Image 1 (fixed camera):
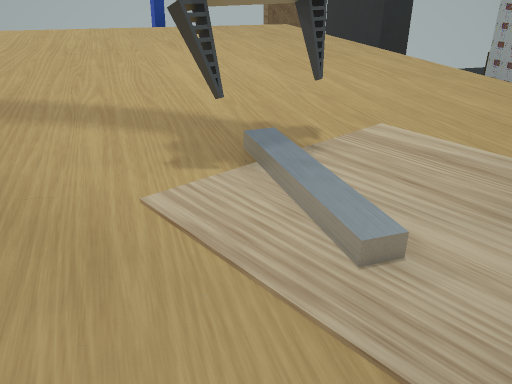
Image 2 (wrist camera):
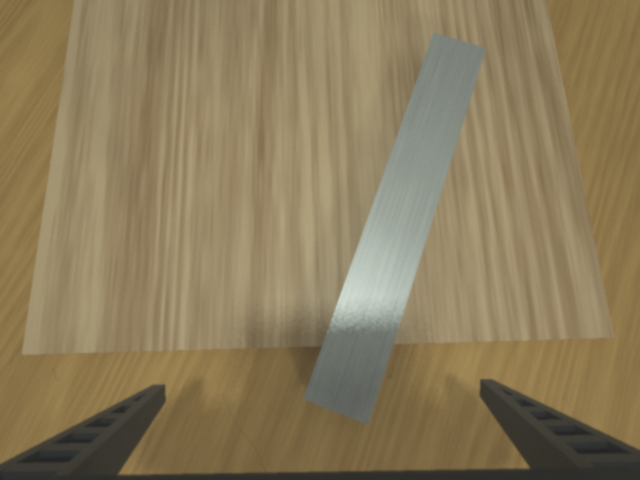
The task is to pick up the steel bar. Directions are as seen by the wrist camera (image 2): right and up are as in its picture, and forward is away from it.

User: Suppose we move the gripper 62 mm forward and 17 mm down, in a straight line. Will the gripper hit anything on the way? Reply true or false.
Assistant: true

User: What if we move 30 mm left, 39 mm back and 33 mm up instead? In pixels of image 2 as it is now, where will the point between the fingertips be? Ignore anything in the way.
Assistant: [196, 305]

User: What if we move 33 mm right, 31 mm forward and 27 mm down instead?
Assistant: [406, 431]
